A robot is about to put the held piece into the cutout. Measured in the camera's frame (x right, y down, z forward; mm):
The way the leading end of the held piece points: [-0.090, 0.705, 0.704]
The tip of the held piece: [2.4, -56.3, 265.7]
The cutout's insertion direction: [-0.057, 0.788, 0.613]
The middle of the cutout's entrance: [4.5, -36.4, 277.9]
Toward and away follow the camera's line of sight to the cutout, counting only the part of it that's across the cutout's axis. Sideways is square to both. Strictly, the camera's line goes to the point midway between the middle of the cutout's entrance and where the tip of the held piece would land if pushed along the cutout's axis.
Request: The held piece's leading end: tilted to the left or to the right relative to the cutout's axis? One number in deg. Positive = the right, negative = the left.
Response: -2.2

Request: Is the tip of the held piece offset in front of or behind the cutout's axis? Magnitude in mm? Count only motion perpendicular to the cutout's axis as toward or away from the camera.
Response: Behind, 2.4 mm

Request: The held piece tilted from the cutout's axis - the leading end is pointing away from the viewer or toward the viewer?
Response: Away

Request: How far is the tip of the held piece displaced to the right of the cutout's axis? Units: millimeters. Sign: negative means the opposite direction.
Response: -3.5
